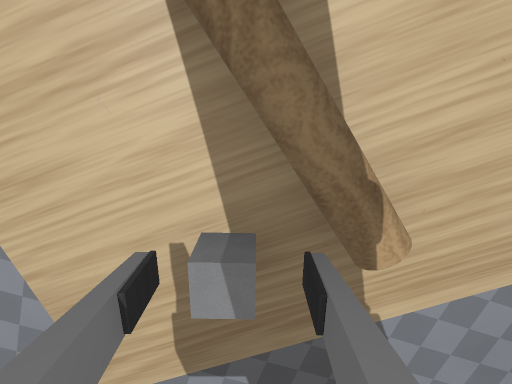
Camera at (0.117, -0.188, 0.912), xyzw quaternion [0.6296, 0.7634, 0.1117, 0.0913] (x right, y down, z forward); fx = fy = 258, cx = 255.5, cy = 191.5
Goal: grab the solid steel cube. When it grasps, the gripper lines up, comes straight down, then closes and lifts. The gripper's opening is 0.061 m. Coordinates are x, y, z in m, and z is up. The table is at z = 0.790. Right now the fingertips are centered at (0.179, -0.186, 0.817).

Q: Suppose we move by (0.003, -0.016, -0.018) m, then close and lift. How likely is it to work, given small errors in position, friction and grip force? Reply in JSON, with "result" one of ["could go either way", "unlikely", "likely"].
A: {"result": "likely"}

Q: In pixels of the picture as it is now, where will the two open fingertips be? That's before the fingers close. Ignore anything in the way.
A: (137, 245) and (262, 246)

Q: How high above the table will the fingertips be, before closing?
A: 0.009 m

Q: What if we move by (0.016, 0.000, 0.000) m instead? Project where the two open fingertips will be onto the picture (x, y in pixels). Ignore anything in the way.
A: (155, 298) and (294, 299)

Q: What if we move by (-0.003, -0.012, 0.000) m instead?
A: (130, 255) and (276, 256)
